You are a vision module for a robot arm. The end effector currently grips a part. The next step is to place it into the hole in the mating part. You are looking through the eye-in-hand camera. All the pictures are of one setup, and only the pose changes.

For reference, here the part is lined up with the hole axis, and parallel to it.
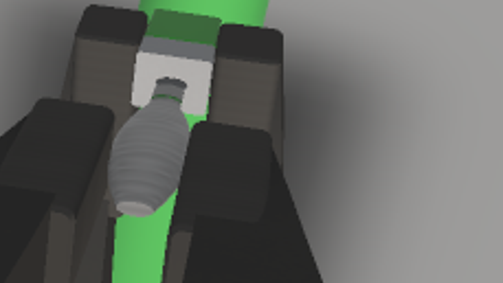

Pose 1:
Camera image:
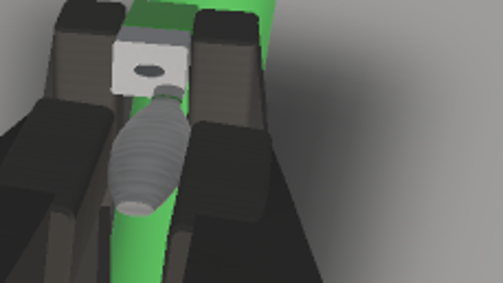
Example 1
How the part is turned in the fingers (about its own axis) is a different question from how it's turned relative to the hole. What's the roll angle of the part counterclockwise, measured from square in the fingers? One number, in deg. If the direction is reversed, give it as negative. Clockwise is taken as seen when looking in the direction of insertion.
3
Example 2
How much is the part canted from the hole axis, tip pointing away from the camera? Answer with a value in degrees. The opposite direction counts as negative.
0
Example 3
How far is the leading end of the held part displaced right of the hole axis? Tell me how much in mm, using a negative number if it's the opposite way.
4
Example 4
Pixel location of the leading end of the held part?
[169, 89]
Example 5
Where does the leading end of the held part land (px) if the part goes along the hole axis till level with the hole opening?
[174, 73]

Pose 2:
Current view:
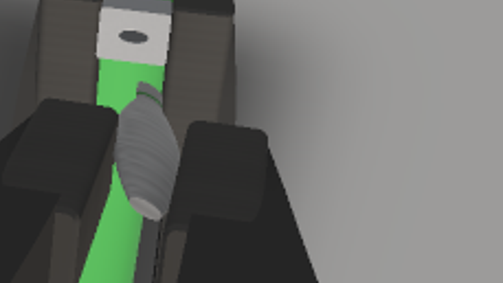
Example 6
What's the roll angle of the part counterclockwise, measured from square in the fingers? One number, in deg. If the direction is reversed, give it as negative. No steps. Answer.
-28
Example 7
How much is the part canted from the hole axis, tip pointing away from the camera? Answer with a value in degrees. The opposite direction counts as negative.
2
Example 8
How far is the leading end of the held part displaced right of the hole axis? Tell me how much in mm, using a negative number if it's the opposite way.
3
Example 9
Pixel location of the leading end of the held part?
[149, 90]
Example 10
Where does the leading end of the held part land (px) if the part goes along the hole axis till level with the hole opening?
[154, 50]

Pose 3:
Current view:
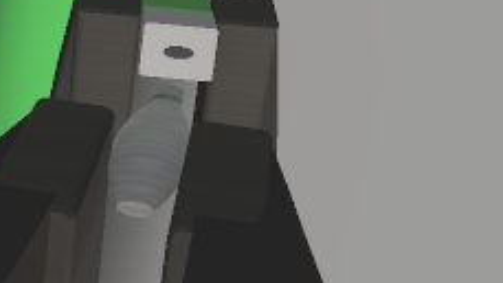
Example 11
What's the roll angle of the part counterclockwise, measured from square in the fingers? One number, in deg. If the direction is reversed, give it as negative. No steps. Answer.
0
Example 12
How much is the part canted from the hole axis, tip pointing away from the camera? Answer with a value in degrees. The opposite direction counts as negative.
4
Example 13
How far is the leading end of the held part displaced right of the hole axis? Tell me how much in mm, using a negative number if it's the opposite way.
-2
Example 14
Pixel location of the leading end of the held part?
[169, 89]
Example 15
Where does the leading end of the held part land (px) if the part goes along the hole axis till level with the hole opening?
[166, 69]

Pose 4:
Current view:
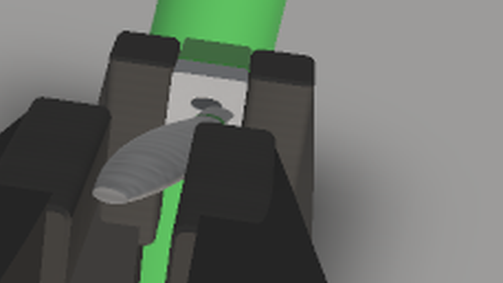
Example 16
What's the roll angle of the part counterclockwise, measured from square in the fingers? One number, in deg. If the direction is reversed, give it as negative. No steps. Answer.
1
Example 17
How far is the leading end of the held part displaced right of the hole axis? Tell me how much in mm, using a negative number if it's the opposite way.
2
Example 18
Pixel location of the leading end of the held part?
[219, 112]
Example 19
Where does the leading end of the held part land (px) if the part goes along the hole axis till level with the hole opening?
[221, 106]

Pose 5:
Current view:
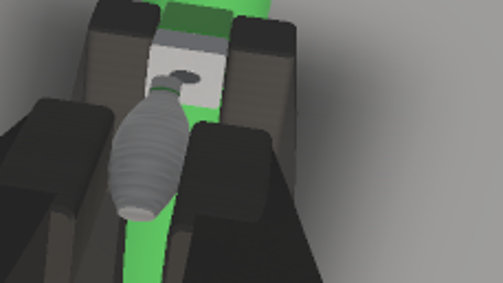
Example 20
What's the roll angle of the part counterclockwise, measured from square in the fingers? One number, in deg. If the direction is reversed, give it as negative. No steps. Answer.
0
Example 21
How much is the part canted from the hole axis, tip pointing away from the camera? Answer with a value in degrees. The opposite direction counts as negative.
-2
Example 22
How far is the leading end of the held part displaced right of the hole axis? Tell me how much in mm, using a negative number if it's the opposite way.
-2
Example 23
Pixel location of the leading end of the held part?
[167, 80]
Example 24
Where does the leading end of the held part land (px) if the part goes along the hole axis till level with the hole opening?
[169, 74]

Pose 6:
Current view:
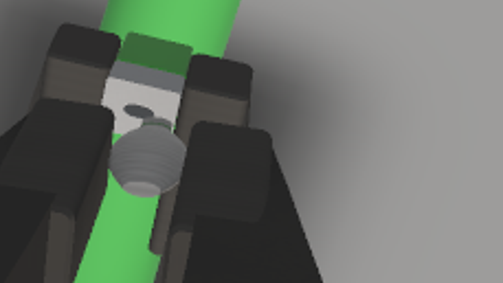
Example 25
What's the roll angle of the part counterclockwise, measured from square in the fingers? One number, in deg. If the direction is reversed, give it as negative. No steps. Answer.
0
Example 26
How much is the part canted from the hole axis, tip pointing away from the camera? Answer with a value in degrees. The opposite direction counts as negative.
10
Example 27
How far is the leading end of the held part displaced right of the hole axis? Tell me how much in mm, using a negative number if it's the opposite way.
3
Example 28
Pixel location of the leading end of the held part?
[157, 122]
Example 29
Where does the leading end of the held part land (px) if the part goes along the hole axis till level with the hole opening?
[159, 116]

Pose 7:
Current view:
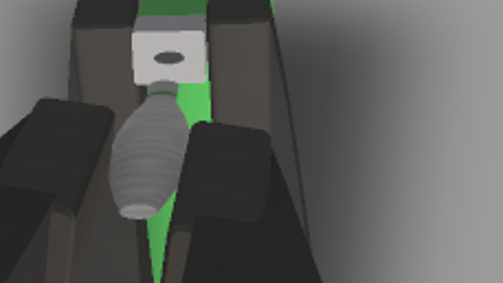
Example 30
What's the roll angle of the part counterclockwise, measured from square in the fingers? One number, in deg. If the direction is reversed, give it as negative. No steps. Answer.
10
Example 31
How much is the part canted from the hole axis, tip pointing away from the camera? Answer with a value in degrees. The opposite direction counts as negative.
0
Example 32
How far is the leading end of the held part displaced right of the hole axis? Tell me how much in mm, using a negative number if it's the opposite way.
0
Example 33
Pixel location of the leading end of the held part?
[163, 85]
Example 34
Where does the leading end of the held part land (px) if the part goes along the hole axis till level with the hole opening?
[169, 58]
